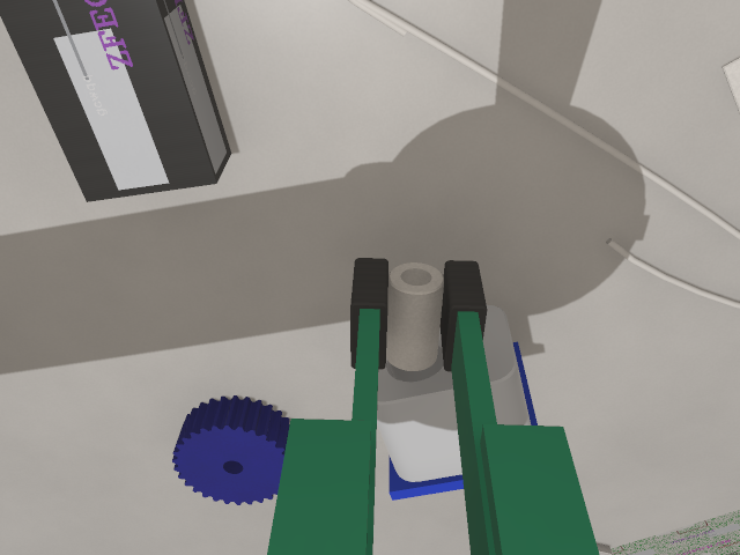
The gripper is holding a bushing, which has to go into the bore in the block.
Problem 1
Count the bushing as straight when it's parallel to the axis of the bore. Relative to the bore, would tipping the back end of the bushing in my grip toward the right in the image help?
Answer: No
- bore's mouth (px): (417, 358)
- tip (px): (411, 353)
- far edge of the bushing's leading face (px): (406, 337)
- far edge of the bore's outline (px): (411, 341)
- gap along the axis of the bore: 2.4 mm
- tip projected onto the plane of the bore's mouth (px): (413, 359)
